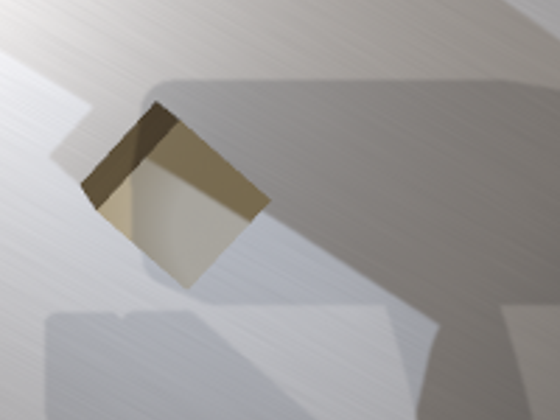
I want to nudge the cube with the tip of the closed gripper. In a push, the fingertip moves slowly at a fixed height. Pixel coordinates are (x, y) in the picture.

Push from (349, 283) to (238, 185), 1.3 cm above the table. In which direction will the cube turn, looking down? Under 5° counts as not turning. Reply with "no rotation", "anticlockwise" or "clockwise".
anticlockwise
